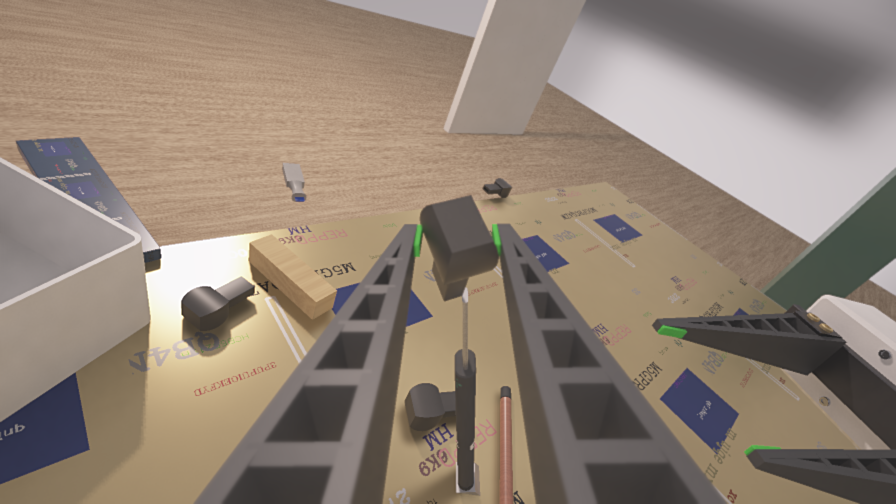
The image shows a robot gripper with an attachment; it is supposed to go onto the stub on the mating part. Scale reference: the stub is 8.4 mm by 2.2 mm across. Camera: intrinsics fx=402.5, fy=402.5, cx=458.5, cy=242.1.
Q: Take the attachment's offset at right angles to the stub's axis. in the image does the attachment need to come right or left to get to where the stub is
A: right
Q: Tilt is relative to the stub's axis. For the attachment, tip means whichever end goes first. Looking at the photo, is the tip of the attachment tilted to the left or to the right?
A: To the left.
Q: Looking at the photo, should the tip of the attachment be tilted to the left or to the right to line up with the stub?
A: To the right.
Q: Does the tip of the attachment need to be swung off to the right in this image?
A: Yes.
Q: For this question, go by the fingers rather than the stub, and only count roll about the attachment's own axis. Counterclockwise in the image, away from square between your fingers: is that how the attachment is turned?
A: Yes
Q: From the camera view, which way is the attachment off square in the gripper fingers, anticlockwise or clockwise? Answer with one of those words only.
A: anticlockwise
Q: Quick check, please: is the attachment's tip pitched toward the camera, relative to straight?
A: No
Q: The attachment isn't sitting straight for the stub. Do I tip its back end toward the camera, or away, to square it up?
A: Away
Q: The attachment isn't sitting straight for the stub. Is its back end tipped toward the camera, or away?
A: Toward
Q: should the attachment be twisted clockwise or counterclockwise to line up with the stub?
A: clockwise
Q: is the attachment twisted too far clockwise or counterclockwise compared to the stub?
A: counterclockwise
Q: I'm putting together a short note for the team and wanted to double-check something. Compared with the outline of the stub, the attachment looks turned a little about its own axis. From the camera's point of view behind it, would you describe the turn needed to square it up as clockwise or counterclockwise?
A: Clockwise
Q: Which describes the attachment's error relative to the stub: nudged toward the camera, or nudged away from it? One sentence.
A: It's nudged away from the camera.
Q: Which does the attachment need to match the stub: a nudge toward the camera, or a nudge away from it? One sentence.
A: It needs a nudge toward the camera.
